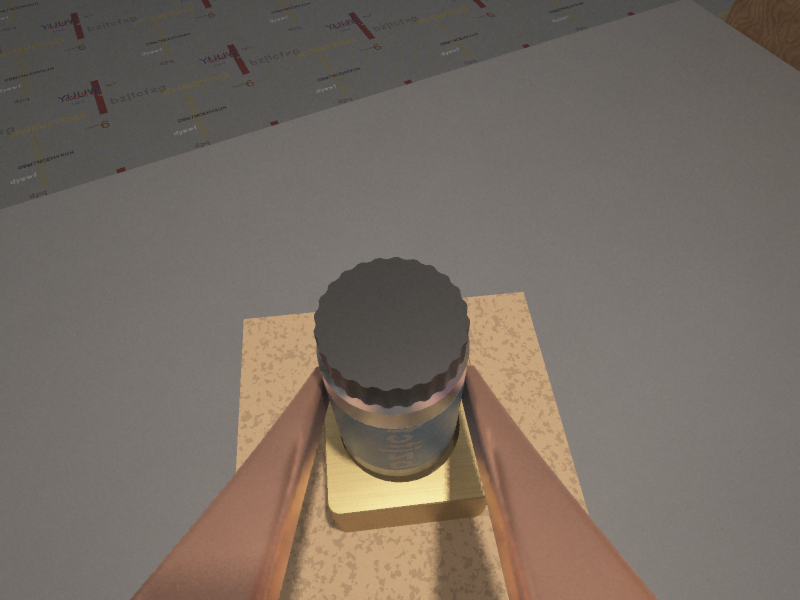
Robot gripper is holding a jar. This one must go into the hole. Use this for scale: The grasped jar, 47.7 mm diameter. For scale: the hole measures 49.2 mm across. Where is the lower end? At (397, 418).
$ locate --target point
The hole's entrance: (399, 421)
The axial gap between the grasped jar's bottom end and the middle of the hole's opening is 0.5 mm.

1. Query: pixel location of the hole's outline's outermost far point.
(398, 367)
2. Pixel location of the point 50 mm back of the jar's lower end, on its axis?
(394, 362)
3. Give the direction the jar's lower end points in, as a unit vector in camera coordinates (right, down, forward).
[0.02, 0.55, 0.83]
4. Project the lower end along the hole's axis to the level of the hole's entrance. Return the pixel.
(397, 419)
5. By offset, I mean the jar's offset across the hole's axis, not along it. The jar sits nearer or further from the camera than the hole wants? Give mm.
Further, 0.9 mm.
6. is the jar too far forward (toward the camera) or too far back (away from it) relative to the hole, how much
too far back, 0.9 mm
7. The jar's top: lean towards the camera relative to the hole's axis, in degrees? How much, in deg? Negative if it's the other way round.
-0.1
